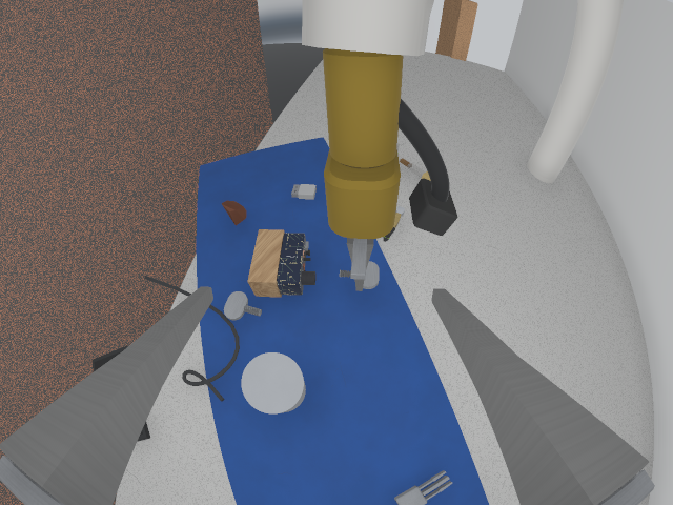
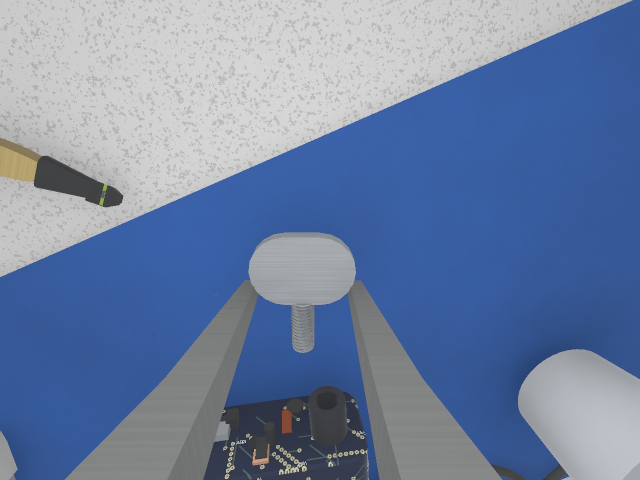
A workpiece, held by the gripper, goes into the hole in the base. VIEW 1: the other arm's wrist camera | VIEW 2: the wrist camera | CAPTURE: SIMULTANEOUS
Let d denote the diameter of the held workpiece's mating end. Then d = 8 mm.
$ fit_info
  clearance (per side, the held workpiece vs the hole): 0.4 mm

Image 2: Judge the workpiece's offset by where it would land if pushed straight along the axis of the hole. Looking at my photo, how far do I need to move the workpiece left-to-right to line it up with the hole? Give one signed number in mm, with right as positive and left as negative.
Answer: +6.8 mm
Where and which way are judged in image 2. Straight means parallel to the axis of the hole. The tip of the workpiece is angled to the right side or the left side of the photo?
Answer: It is angled to the left side.
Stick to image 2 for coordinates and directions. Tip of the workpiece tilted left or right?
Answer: Left
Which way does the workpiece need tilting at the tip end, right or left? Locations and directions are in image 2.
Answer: Right
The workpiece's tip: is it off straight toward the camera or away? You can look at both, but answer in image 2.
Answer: Away, by 3°.
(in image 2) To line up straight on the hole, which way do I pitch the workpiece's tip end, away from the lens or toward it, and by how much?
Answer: Toward the lens, 3°
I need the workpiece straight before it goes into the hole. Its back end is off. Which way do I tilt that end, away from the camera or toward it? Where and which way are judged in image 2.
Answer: Away from the camera.
